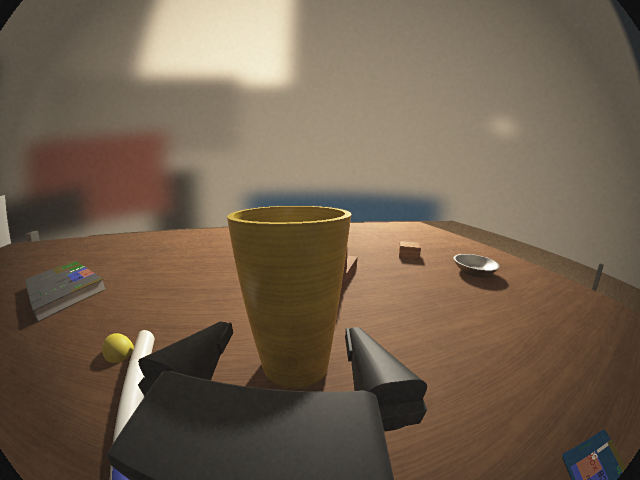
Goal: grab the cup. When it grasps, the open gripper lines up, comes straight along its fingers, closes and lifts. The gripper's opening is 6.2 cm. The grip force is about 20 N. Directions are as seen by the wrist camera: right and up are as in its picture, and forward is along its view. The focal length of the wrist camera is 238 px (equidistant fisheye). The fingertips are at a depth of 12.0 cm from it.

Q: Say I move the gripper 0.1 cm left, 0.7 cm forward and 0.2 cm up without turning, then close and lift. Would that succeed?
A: No
